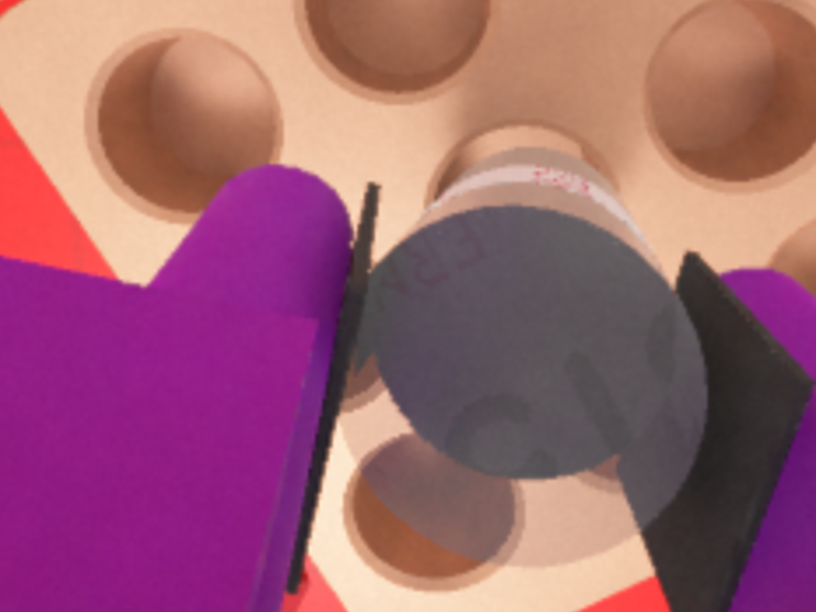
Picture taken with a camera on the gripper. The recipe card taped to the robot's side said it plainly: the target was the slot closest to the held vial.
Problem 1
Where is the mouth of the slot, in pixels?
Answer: (522, 216)
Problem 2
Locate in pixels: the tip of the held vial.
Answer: (531, 243)
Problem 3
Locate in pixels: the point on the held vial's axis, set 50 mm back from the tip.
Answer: (514, 385)
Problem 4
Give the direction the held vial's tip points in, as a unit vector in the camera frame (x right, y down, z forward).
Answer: [0.16, -0.07, 0.98]
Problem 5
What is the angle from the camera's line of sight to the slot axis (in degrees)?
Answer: 18 deg
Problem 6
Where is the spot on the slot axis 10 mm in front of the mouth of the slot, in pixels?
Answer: (529, 238)
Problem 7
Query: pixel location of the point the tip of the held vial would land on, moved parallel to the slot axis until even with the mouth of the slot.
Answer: (522, 215)
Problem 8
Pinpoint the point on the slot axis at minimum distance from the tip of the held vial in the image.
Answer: (531, 244)
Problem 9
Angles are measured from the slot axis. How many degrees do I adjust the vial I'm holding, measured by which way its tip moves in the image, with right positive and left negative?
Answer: -5°
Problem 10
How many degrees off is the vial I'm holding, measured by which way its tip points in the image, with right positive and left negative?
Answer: 5°
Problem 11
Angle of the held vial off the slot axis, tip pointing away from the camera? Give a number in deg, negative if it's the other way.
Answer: 9
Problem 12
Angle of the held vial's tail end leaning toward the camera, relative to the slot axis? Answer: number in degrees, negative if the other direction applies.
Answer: 9
